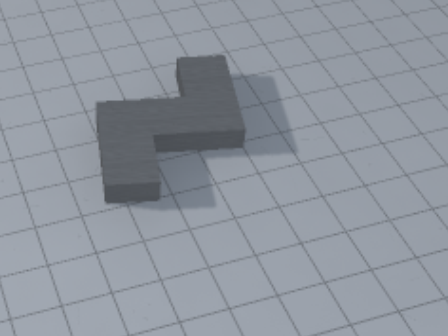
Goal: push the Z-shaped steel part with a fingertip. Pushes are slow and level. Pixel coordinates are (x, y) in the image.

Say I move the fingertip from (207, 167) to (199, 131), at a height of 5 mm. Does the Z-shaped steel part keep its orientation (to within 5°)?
No
